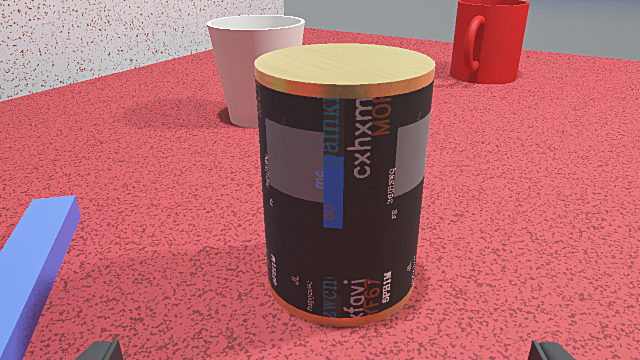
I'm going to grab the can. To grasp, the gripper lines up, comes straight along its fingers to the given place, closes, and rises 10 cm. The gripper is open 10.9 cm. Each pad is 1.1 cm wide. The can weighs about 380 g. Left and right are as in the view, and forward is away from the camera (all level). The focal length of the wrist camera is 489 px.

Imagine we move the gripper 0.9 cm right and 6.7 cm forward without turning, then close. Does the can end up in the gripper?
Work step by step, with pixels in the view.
Open fingertips: (206, 224) and (485, 224)
Their height above the table: 5.5 cm
Way in: clear.
Between the pads: nothing. They close 0.3 cm short of it.
Answer: No

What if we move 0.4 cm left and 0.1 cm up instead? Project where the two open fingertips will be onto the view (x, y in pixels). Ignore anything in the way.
(106, 352) and (512, 353)

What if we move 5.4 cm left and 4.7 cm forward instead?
(18, 254) and (324, 254)

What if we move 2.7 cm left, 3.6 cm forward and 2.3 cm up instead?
(63, 213) and (410, 212)

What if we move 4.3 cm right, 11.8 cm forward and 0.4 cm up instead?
(298, 162) and (525, 162)
